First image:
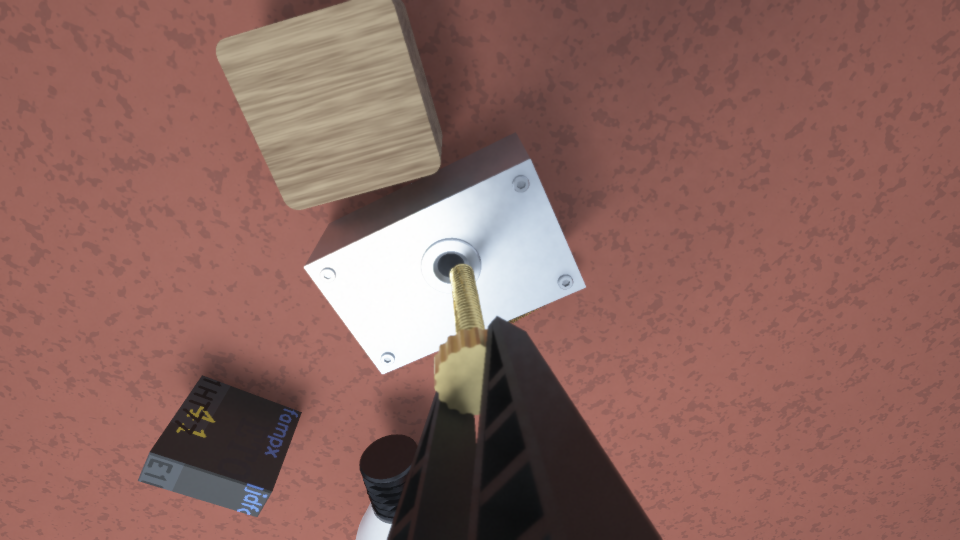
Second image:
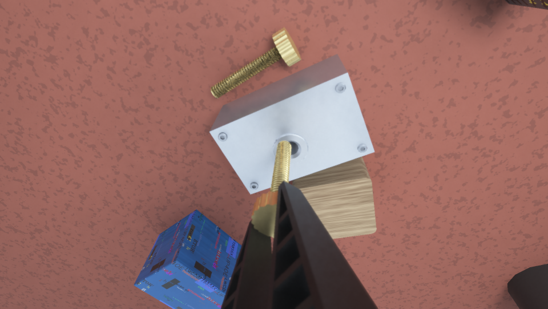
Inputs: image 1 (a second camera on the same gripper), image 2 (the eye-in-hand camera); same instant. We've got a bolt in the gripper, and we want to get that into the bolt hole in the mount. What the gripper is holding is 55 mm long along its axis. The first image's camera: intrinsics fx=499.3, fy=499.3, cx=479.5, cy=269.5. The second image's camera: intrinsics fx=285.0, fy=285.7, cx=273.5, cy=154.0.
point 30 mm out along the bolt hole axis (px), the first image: [451, 319]
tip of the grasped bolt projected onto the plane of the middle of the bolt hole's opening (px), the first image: [462, 273]
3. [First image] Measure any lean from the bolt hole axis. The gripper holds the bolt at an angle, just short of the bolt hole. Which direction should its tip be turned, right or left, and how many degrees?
Right, 2 degrees
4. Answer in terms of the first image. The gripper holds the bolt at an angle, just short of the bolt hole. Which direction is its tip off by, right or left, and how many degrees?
Left, 2 degrees
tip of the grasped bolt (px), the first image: [462, 274]
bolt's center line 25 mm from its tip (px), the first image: [467, 313]
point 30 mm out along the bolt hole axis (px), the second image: [290, 183]
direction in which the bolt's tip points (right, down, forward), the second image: [0.09, -0.56, 0.82]
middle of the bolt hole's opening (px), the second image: [290, 149]
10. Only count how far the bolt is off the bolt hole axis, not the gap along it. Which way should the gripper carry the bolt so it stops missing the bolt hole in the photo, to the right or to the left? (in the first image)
It should carry it to the left.
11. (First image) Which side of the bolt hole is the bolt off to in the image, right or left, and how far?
Right, 3.5 mm
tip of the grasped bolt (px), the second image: [284, 146]
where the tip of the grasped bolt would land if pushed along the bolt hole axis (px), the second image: [284, 146]
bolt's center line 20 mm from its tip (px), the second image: [281, 168]
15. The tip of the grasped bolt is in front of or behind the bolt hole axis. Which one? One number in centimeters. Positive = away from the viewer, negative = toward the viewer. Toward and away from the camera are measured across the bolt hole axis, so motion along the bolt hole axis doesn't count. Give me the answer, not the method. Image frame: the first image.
0.23
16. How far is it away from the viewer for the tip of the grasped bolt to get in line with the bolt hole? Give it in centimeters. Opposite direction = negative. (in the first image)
-0.23
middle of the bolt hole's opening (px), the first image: [451, 267]
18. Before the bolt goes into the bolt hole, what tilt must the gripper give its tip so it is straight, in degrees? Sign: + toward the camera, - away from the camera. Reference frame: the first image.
+2°
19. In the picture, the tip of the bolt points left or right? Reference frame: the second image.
right
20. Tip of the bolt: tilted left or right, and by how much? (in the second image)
Right by 2°
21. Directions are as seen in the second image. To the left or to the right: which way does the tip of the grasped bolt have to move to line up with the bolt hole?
right
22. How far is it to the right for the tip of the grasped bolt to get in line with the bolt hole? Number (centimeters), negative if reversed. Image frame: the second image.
0.35
